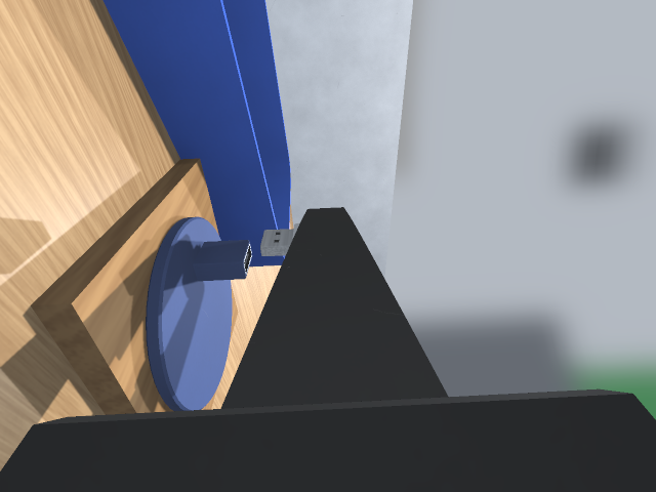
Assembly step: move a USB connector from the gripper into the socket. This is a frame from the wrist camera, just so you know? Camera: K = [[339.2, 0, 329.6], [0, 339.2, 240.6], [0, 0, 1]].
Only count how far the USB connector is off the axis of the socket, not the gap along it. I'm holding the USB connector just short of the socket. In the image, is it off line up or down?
up
